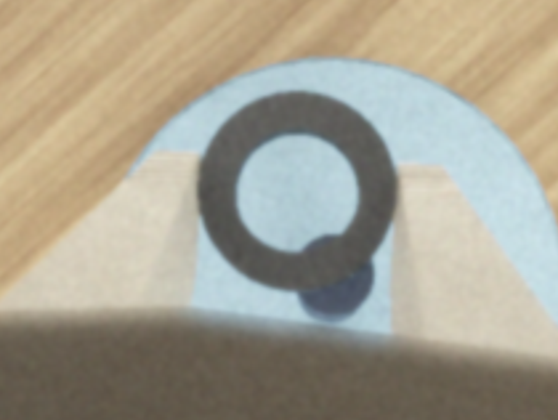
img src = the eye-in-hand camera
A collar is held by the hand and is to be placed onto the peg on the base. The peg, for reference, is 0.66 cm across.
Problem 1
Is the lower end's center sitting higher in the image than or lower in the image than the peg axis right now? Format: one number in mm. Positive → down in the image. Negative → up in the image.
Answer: -6
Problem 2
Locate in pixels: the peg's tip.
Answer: (334, 274)
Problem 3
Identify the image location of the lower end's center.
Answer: (297, 194)
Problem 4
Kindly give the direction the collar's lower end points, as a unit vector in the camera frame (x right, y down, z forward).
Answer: [0.04, 0.09, 0.99]
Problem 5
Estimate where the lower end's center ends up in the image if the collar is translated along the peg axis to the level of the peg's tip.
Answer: (297, 198)
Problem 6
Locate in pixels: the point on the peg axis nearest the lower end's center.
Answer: (334, 272)
